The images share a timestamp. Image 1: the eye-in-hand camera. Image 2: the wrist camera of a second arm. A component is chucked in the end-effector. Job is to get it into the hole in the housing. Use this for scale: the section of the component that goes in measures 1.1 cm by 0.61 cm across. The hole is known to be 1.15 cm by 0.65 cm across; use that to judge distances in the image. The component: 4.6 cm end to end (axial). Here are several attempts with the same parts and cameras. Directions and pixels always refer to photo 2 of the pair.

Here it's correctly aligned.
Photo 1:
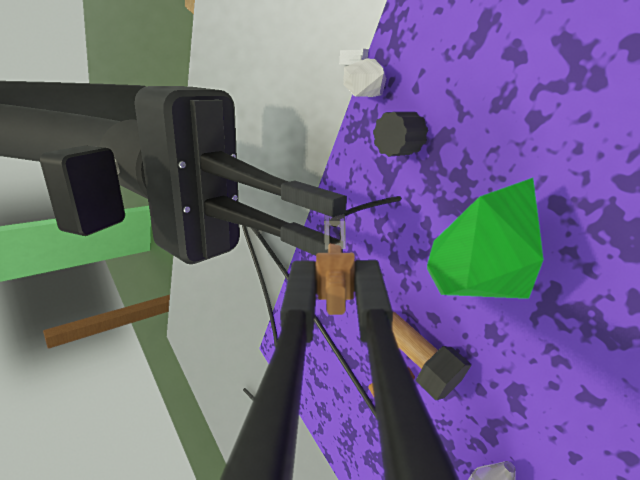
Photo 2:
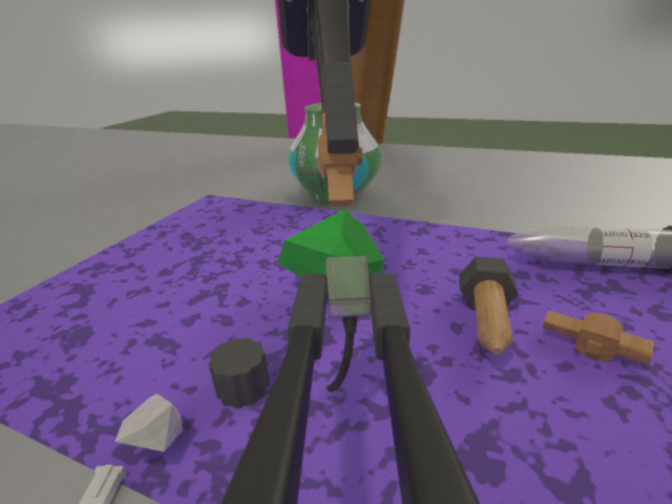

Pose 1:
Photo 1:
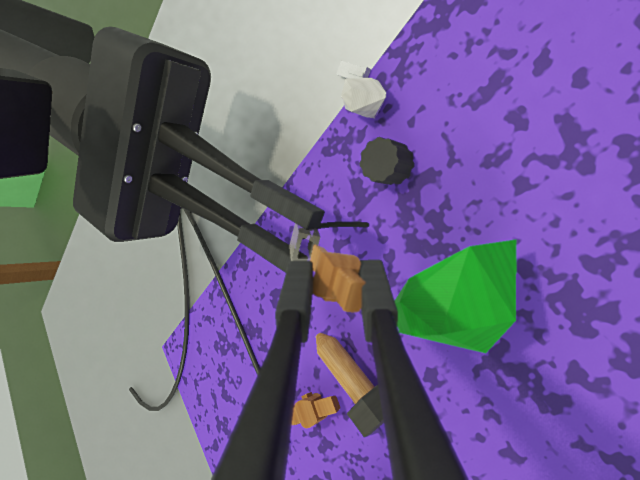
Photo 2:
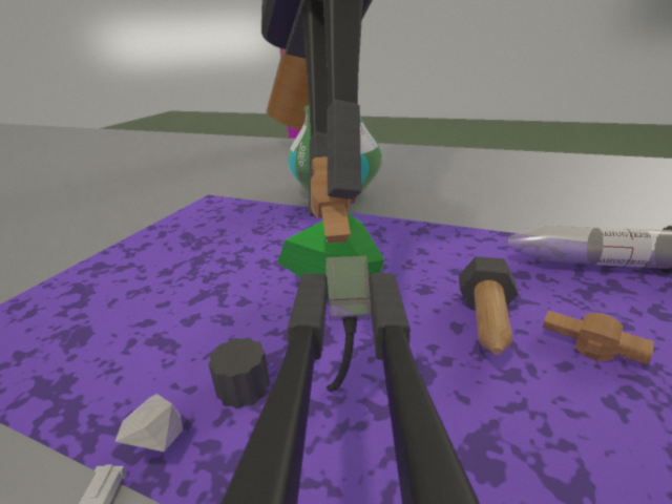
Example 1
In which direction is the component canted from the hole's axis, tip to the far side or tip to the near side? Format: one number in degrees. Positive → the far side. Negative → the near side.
-11
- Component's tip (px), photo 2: (337, 238)
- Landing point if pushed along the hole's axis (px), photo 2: (339, 264)
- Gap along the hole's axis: 12 mm

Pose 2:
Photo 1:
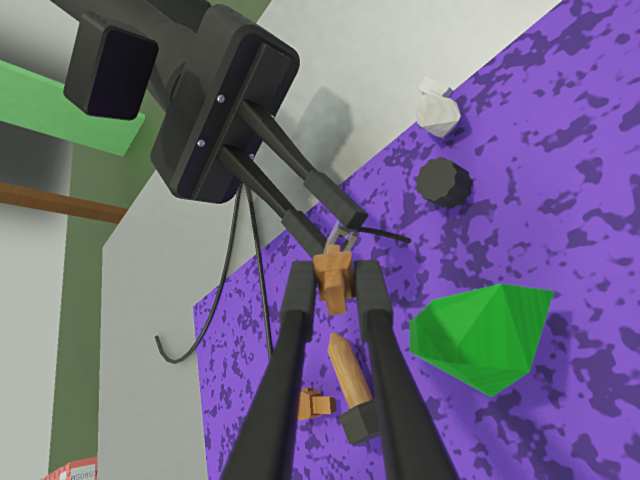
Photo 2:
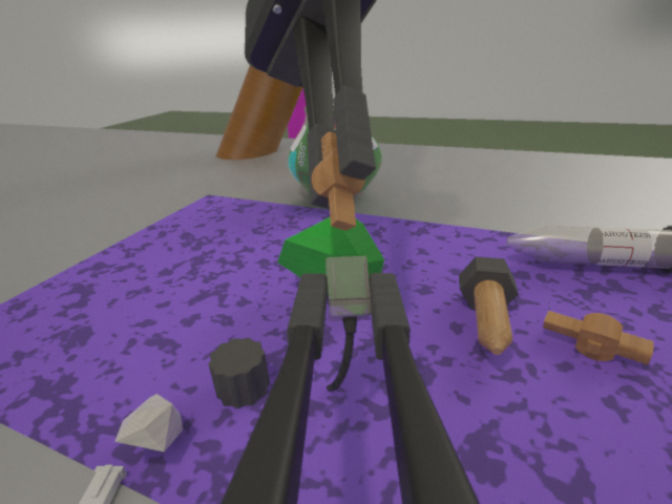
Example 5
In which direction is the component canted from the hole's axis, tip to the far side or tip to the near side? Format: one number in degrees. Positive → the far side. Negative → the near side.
-4
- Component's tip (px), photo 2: (342, 225)
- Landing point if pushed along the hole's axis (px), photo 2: (345, 259)
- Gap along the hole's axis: 15 mm
